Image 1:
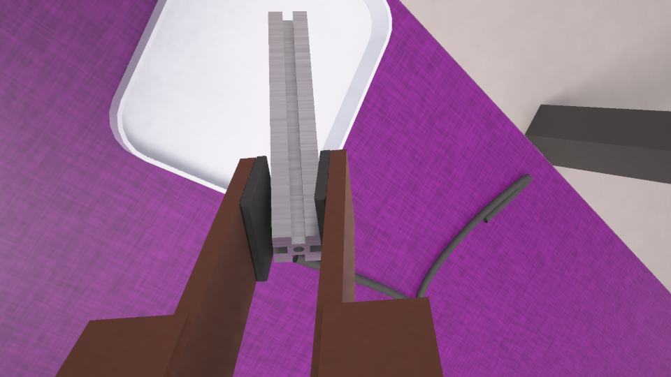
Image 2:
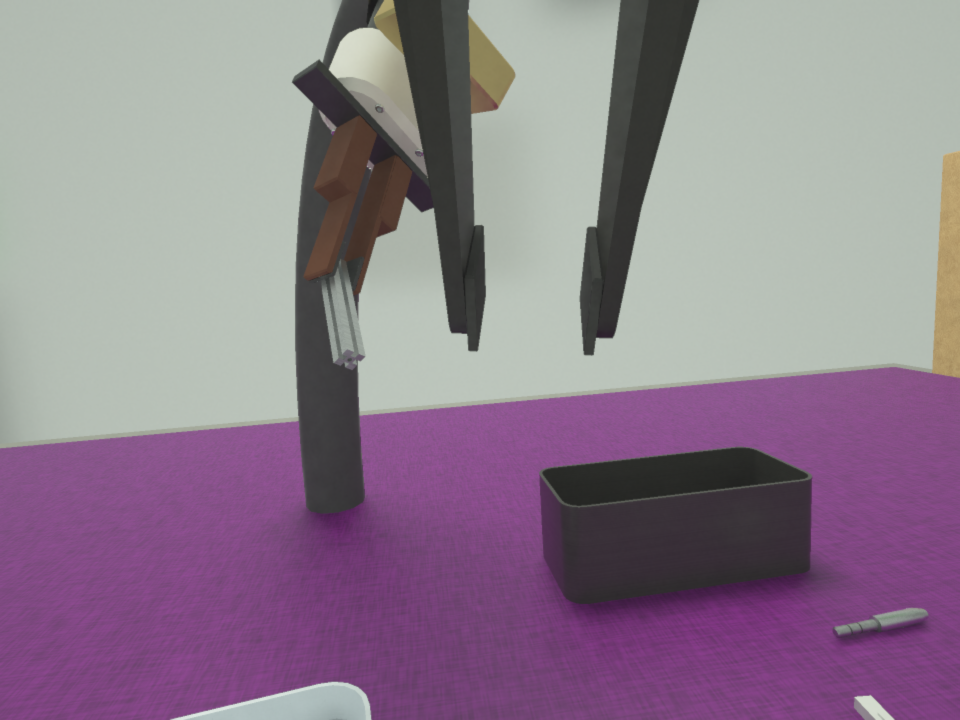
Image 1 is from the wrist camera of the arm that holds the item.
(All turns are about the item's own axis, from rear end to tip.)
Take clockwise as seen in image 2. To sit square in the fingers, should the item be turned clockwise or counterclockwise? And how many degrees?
9 degrees clockwise
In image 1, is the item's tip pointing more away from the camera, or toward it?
away
